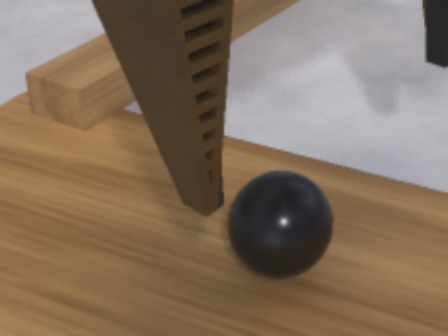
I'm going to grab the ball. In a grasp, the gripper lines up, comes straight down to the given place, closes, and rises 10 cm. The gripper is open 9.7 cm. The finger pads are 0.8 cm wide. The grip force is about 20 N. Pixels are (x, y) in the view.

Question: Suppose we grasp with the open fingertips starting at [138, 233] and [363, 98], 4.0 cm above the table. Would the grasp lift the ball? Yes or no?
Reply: No
